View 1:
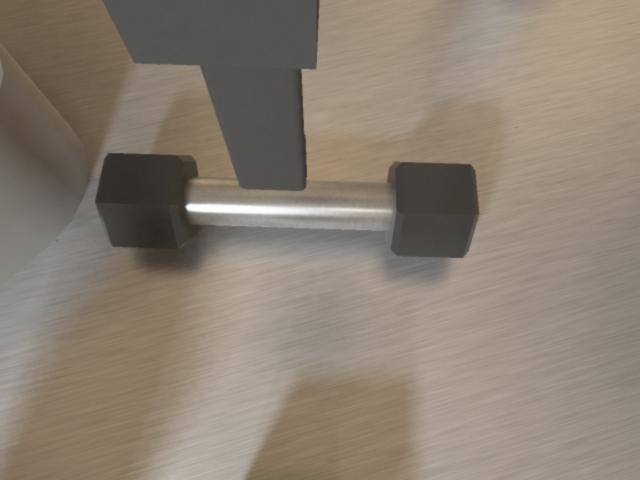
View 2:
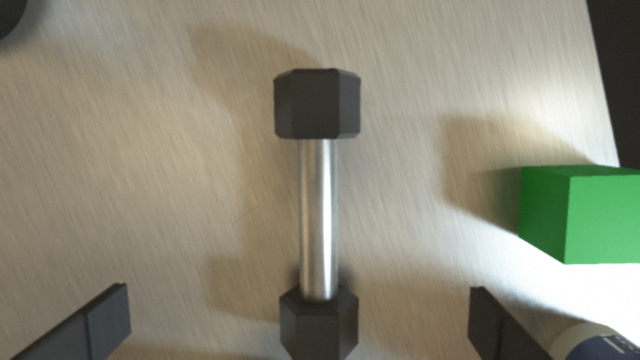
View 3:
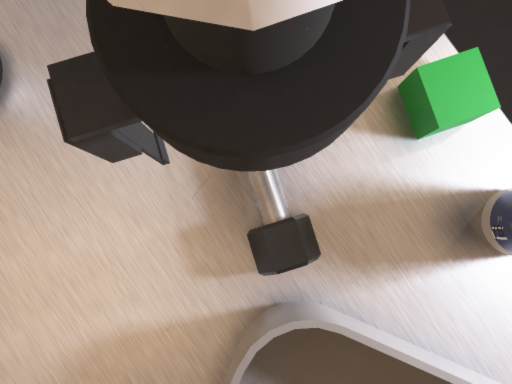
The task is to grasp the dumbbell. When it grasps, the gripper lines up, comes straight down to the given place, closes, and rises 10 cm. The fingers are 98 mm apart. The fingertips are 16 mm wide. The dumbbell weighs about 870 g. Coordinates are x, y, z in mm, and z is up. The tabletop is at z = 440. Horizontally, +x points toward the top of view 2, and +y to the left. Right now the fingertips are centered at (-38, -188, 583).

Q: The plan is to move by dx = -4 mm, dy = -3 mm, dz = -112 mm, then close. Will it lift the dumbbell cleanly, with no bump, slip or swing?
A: No.

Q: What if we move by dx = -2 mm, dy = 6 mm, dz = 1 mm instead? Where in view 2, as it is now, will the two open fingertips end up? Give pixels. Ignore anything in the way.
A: (107, 316) and (448, 320)

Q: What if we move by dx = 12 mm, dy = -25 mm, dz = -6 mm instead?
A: (217, 262) and (547, 264)

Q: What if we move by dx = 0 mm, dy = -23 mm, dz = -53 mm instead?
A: (249, 247) and (476, 248)

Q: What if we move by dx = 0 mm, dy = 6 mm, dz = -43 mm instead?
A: (173, 255) and (413, 256)

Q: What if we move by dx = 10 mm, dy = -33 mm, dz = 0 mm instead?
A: (239, 276) and (589, 279)
